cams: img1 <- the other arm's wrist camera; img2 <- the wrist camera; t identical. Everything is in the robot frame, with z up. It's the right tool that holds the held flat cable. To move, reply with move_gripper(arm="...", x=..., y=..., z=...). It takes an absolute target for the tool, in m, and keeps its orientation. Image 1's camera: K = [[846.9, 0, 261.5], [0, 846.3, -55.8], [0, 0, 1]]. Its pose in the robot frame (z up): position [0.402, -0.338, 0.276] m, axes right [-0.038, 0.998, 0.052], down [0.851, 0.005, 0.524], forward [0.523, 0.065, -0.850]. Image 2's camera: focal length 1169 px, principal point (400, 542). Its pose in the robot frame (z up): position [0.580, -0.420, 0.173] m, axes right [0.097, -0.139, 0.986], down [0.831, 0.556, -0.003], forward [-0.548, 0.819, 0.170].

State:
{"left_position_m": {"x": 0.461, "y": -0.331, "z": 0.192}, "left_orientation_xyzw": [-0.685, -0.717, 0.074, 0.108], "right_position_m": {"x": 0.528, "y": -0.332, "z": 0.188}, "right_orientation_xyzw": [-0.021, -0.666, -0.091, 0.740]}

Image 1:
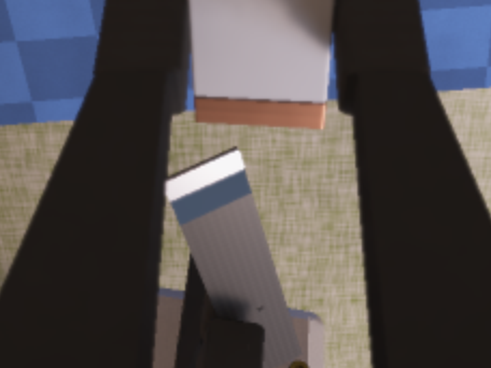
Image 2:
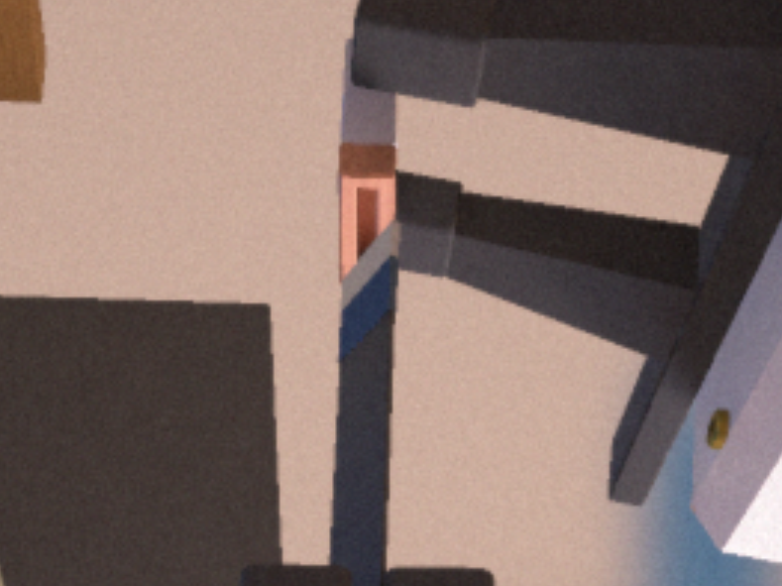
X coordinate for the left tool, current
0.461 m
